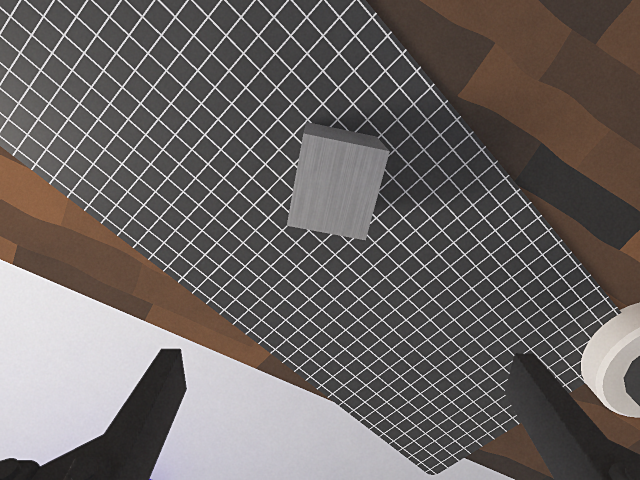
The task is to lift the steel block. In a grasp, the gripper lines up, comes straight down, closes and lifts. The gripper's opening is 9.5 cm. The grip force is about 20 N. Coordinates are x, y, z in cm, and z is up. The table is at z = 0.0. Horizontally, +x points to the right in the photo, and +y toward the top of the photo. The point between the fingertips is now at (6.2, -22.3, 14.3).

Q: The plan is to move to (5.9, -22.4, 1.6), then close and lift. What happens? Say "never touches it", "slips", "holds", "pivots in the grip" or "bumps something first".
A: slips

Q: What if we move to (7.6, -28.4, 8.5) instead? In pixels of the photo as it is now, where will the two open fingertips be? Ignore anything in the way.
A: (267, 387) and (461, 389)

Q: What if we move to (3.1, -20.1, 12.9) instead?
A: (87, 281) and (402, 286)

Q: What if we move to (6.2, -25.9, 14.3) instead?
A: (199, 457) and (489, 460)

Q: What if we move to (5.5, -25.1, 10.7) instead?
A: (204, 363) and (440, 366)

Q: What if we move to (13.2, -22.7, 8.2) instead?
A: (391, 279) and (606, 283)

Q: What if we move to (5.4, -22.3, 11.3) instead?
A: (188, 311) and (450, 315)

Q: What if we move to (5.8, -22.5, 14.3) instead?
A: (171, 375) and (494, 379)

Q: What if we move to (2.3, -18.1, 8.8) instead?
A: (111, 180) and (364, 184)
